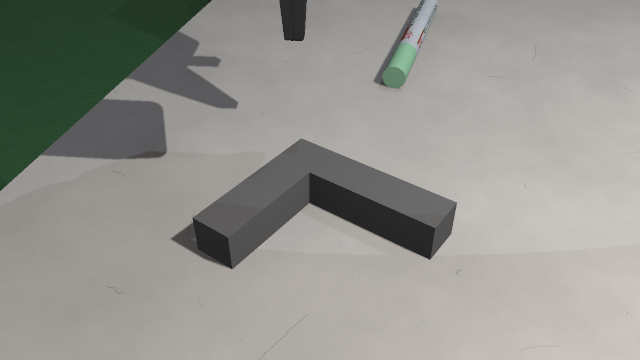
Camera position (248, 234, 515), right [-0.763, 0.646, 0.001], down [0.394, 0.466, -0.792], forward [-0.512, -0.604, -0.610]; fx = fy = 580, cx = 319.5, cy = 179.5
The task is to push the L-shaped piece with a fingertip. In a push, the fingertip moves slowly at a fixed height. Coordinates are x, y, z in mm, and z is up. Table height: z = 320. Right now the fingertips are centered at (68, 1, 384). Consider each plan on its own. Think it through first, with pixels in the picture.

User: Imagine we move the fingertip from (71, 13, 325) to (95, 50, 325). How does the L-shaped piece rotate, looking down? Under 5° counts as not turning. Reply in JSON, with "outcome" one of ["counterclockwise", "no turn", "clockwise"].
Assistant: Center of mass: (320, 200)
Path: (305, 142) to (314, 189)
Looking along the push, its line passes 1 mm right of the center of mass.
The fingertip meets that side 44° from head-on, so it slides along it, and the force ends up right of the center of mass.
That turns it counterclockwise.
Answer: {"outcome": "counterclockwise"}

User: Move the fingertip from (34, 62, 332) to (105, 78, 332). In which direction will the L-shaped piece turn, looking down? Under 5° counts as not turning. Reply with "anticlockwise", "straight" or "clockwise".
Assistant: Center of mass: (320, 200)
Path: (410, 144) to (337, 212)
Looking along the push, its line passes 14 mm left of the center of mass.
Pushing on the left turns it clockwise.
Answer: clockwise
